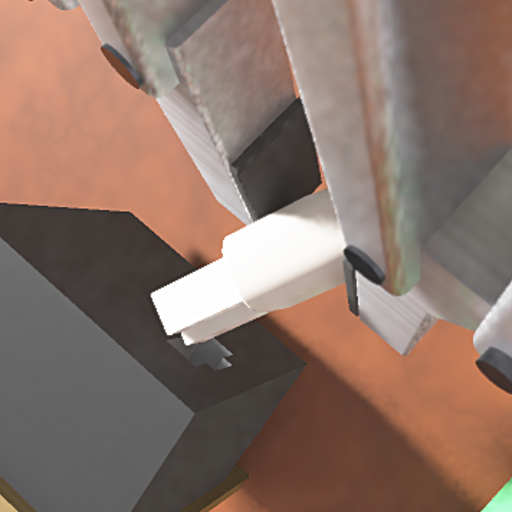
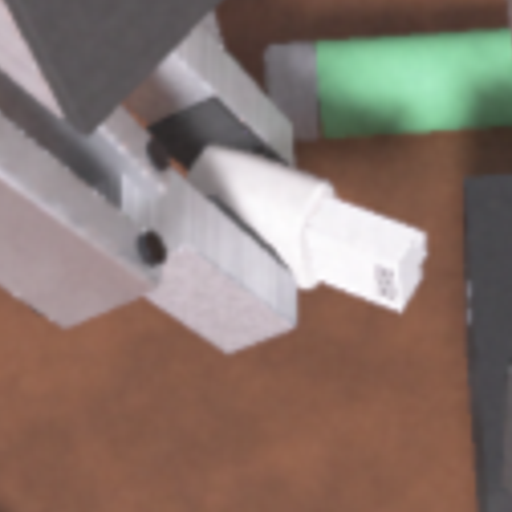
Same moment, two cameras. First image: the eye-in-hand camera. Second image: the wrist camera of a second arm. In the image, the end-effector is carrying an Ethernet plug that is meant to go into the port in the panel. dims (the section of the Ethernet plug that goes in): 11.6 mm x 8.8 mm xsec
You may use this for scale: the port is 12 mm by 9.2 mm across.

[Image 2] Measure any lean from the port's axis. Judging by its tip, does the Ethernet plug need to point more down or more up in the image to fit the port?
up
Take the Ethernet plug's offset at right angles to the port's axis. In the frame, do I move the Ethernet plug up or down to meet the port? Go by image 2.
down
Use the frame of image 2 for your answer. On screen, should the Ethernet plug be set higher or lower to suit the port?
lower
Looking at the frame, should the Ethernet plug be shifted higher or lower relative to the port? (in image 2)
Lower
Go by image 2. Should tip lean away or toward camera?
away
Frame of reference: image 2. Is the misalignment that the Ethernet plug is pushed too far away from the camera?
No
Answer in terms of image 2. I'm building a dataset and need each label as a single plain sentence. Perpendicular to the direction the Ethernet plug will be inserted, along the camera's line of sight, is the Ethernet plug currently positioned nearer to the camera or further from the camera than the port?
It is positioned nearer to the camera.
